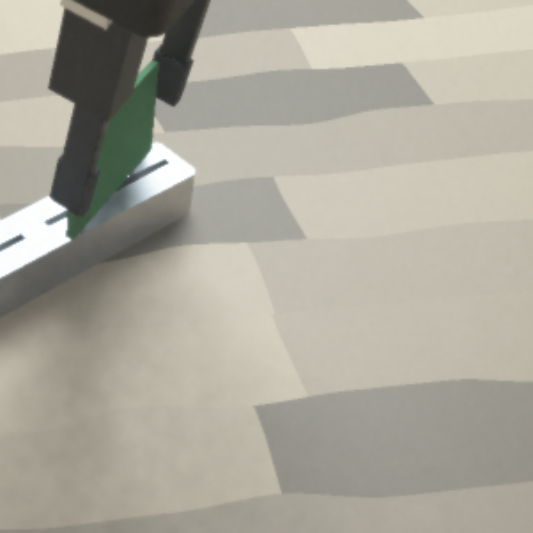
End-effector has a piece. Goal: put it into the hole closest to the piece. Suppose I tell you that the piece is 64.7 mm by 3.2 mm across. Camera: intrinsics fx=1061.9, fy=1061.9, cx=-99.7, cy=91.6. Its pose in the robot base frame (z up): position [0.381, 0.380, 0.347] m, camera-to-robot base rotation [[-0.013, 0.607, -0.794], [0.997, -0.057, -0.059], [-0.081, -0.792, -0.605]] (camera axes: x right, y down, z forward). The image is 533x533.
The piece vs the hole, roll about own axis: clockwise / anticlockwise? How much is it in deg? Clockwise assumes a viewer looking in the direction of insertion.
Anticlockwise, 20°
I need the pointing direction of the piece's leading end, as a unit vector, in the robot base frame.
[0.00, 0.00, -1.00]
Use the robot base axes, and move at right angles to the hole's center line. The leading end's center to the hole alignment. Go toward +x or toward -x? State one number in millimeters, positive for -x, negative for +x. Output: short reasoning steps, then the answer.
Move to the right ≈ -0.8 mm, along [0.17, 0.98, 0.00]
Move away from the viewer ≈ 3.2 mm, along [-0.98, 0.17, 0.00]
x: -0.8 × 0.17 + 3.2 × -0.98 = -3.3 mm
Final answer: 3.3
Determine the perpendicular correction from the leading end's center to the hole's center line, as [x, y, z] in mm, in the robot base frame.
[-3.3, -0.2, 0.0]
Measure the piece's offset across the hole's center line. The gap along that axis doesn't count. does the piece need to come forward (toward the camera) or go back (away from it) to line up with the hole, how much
back, 3.2 mm
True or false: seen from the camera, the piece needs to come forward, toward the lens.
False
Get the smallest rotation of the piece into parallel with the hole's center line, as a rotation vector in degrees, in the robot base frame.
[0, 0, 0]
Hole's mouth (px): [108, 191]
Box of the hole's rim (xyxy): [43, 158, 170, 226]
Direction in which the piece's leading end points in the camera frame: [0.08, 0.79, 0.60]
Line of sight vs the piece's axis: 47°
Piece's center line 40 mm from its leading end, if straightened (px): [114, 117]
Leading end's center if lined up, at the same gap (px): [108, 186]
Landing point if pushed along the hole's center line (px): [110, 196]
